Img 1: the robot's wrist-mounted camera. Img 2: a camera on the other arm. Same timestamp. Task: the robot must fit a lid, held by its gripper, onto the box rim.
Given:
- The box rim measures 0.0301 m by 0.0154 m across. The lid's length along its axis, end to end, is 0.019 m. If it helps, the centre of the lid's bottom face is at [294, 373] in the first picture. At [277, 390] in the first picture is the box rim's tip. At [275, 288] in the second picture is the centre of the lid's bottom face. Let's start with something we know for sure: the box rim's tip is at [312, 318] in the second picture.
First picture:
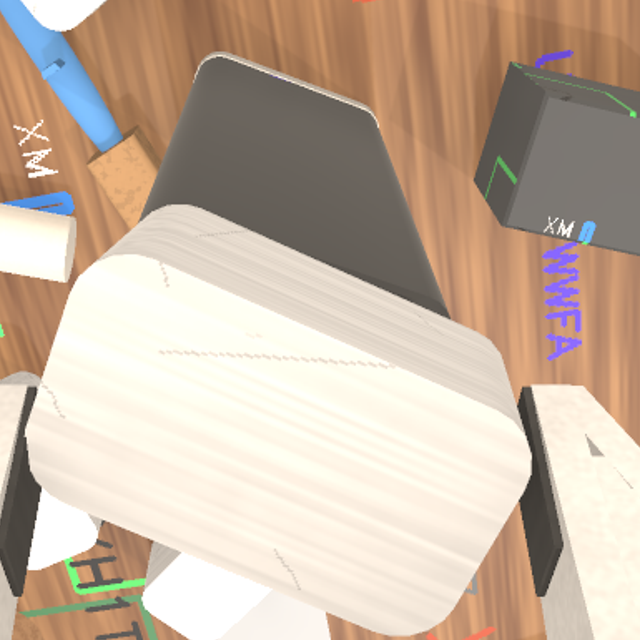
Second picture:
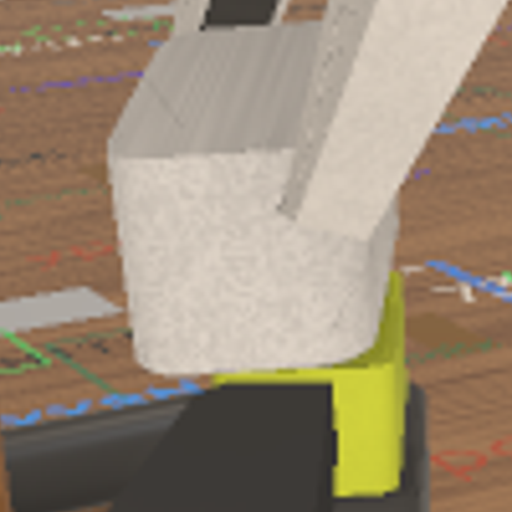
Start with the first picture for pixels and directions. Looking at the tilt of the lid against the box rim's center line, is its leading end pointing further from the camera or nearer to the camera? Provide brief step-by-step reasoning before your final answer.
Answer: Leading end at [294, 373]
10 mm back along its center line: [284, 413]
If it were straight, that would be at [296, 424]
The difference has a component of 10.8 px nearer to the camera
At about 10.98 px/mm, that's 10.8 / 10.98 = 1.0 mm
Its rear end leans asin(1.0 / 10) = 6° that way, so its leading end points further from the camera
So: Further
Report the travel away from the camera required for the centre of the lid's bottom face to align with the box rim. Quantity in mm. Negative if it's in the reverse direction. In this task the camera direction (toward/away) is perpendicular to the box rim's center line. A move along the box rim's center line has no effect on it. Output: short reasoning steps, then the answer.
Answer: The first picture: leading end at [294, 373], box rim at [277, 390]
The second picture: leading end at [275, 288], box rim at [312, 318]
Let g be the gap along the axis, d the offset away from the first picture's camera, and s the offset to the right in the first picture
s ≈ 1.6 mm
In the first picture it looks -1.5 mm out along the axis: 0.43 g + 0.9 d - 0.02 s = -1.5
In the second picture it looks 2.8 mm out along the axis: 0.96 g + 0.08 d + 0.27 s = 2.8
Solving: g = 2.7 mm, d = -2.9 mm
So: 2.9
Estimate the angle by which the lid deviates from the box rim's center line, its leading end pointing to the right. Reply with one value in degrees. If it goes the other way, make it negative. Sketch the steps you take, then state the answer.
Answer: Leading end at [294, 373]
10 mm back along its center line: [284, 413]
If it were straight, that would be at [296, 424]
The difference has a component of 11.9 px to the left
At about 12.27 px/mm, that's 11.9 / 12.27 = 1.0 mm
Its rear end leans asin(1.0 / 10) = 6° that way, so its leading end points to the right
So: 6
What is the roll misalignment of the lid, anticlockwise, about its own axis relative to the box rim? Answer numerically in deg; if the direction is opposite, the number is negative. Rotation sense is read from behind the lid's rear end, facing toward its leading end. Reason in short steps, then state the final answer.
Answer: Across its leading end, its midline runs from [112, 294] to [470, 450]
Matched to the box rim, that would run from [109, 304] to [475, 441]
So it's rolled about 3° clockwise
So: -3
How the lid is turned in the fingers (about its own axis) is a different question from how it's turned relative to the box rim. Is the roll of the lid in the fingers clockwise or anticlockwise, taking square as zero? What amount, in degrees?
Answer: 23 degrees clockwise
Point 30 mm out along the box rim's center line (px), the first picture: [276, 577]
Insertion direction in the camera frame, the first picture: [0.00, -0.53, 0.85]
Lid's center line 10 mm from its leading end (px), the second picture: [262, 184]
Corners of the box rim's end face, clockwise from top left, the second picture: [241, 275], [402, 269], [393, 366], [209, 373]
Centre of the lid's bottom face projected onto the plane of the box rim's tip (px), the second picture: [276, 317]
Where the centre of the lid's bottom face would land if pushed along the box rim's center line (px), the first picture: [294, 361]
